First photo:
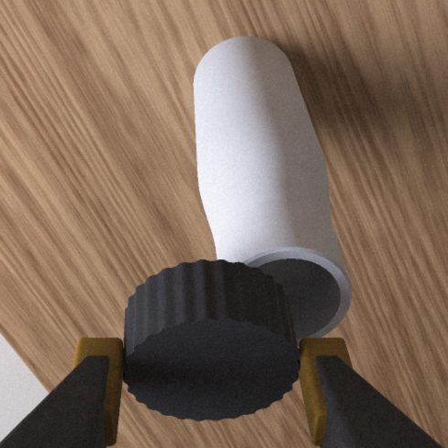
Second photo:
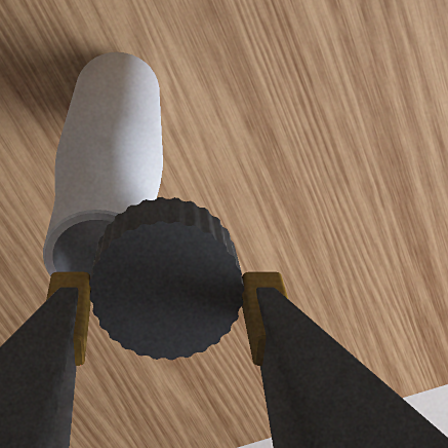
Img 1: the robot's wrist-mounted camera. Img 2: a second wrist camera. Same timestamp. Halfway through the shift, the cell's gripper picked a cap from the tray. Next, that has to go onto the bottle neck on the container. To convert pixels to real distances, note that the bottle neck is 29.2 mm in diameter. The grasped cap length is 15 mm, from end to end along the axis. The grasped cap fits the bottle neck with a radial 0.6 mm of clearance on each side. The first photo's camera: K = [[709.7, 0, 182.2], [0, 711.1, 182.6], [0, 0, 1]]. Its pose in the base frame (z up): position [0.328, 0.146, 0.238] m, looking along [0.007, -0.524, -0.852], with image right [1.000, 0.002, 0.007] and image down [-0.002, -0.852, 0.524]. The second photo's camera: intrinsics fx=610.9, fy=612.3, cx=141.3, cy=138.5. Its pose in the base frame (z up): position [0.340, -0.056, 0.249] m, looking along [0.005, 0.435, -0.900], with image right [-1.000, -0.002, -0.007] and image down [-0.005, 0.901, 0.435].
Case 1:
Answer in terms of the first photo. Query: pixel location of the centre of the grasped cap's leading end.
(207, 315)
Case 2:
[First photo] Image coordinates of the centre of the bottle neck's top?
(286, 301)
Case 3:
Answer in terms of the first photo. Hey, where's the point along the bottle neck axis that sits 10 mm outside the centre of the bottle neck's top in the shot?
(292, 333)
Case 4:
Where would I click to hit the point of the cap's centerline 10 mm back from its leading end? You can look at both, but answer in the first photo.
(210, 354)
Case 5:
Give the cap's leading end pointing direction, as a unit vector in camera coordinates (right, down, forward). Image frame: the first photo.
[-0.03, -0.66, 0.75]
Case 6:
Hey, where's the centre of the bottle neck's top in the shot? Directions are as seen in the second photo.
(98, 258)
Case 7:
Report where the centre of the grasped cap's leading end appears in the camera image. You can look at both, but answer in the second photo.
(165, 263)
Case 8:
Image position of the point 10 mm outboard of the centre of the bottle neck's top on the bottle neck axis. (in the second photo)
(95, 283)
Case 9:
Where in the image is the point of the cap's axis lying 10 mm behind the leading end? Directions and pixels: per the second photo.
(166, 282)
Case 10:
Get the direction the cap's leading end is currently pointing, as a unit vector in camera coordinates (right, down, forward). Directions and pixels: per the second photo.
[0.03, -0.28, 0.96]
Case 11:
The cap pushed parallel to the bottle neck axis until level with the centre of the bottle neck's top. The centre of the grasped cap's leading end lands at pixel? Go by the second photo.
(165, 255)
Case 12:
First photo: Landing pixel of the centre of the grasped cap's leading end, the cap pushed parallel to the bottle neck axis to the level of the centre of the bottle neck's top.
(207, 305)
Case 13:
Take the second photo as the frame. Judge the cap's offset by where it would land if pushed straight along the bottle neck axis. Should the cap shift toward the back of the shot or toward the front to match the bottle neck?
Toward the back
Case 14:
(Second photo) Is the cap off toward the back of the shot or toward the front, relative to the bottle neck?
Toward the front
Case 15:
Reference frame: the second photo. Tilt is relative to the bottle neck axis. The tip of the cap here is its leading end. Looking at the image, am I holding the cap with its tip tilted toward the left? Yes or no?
No
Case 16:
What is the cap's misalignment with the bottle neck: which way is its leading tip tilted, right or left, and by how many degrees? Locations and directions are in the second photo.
Right, 2 degrees
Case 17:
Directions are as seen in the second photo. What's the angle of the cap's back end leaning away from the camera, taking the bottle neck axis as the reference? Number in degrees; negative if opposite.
-10
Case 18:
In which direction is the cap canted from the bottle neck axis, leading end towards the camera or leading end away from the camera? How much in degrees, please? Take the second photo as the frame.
away, 10°
